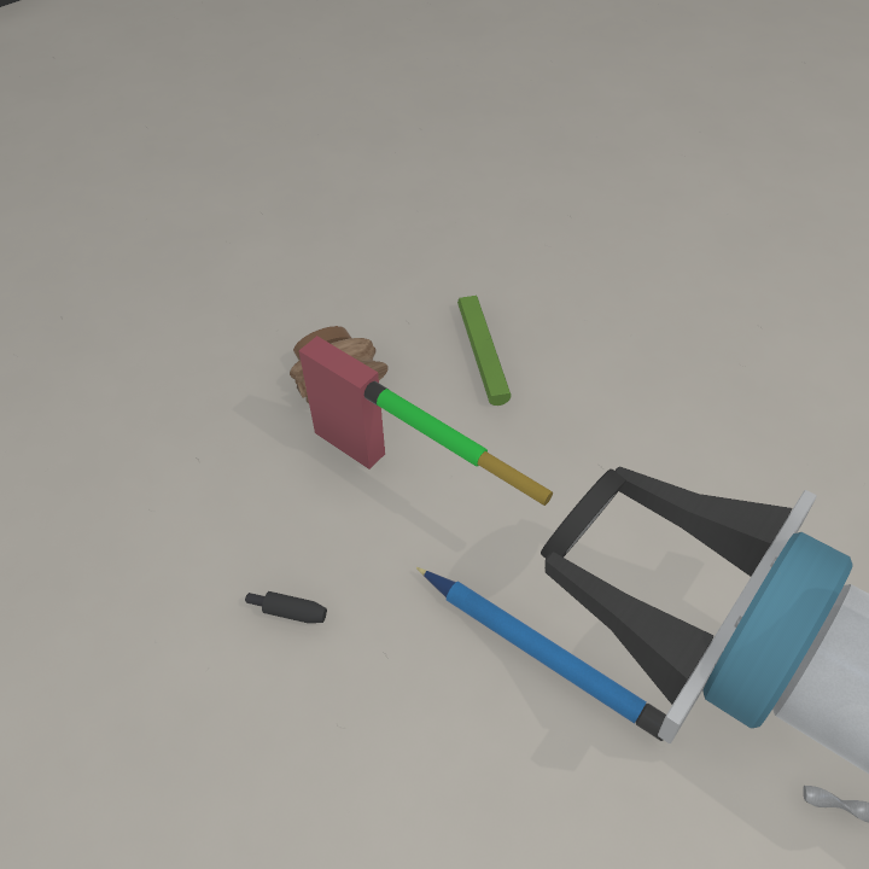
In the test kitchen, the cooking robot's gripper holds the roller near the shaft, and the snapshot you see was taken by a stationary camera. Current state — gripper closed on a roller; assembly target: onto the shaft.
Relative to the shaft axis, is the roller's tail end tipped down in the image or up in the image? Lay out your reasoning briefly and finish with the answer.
Leading end at (575, 511)
10 mm back along its center line: (591, 524)
If it were straight, that would be at (593, 522)
The difference has a component of 3.0 px down in the image
At about 2.11 px/mm, that's 3.0 / 2.11 = 1.4 mm
Its tail end leans asin(1.4 / 10) = 8° that way, so its leading end points up in the image
Final answer: Down

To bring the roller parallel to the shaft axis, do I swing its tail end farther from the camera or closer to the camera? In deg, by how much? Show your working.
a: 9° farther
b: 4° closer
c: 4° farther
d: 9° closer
If it were straight, the roller would be seen about 78° from end-on
It's seen about 87° from end-on
Its tail end leans 87 - 78 = 9° farther from the camera, so its leading end points closer to the camera
Final answer: d

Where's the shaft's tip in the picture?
(548, 498)

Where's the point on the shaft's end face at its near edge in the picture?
(546, 497)

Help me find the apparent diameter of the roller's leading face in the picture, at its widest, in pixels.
111

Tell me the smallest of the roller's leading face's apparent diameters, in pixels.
6

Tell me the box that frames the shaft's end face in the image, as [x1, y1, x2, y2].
[543, 491, 553, 505]

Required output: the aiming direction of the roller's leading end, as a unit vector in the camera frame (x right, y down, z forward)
[-0.74, -0.62, 0.24]

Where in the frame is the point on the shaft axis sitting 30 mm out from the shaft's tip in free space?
(602, 531)

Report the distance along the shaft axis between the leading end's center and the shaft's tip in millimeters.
13.6 mm

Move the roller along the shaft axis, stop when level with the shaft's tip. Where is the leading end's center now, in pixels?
(551, 496)
